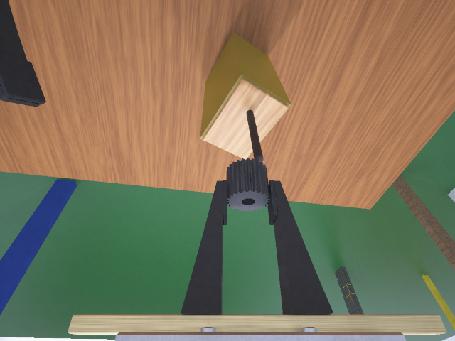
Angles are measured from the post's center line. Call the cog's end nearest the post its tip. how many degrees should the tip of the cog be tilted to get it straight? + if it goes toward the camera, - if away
-12.3°

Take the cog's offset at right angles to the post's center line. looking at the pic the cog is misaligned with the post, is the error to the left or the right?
to the left

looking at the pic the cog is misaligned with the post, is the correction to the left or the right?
to the right

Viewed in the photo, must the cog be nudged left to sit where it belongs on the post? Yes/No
No

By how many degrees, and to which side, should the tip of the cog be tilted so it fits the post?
4.0° to the left

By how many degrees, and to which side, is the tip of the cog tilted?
4.0° to the right
